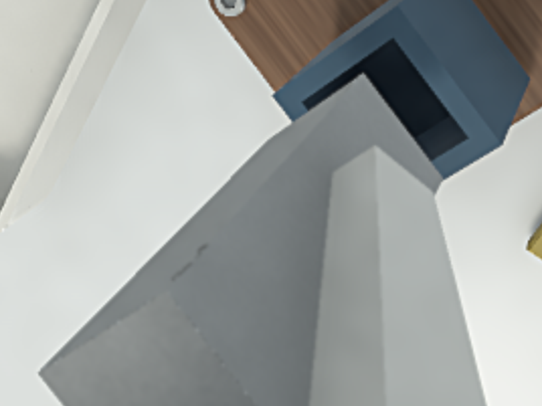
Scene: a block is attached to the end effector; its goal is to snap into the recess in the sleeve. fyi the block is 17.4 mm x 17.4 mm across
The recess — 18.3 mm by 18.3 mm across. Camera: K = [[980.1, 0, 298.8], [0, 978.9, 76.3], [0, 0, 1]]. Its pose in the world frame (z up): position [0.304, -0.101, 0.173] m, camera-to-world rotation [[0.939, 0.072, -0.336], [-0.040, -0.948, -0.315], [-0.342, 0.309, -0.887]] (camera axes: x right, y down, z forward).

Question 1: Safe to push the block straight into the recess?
Yes. It's lined up and straight, so guide it straight in.
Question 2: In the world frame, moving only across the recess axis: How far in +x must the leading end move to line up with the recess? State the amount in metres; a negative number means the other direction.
0.000
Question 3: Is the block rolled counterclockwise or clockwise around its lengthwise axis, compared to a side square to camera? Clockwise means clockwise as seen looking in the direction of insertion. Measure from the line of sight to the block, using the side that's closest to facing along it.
clockwise
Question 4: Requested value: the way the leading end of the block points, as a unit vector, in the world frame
[0.00, 0.01, -1.00]
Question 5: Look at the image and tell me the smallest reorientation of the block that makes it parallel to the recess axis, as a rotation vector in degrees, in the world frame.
[0, 0, 0]
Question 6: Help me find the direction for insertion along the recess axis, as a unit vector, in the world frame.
[0.00, 0.00, -1.00]
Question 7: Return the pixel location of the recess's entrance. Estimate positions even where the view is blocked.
[382, 119]
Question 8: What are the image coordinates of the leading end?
[353, 158]
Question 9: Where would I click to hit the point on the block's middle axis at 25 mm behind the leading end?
[288, 245]
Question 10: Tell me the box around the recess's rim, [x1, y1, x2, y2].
[301, 37, 469, 196]
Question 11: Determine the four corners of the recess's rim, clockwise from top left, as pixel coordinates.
[301, 102], [393, 37], [469, 138], [373, 196]
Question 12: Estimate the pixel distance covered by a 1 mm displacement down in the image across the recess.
6.3
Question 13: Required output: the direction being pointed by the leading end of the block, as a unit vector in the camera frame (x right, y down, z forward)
[0.34, -0.32, 0.89]
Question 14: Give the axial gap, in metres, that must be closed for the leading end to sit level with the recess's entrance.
0.015 m
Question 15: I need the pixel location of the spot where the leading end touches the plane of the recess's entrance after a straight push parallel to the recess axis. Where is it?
[383, 119]
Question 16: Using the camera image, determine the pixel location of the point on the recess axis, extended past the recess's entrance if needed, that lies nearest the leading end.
[353, 158]
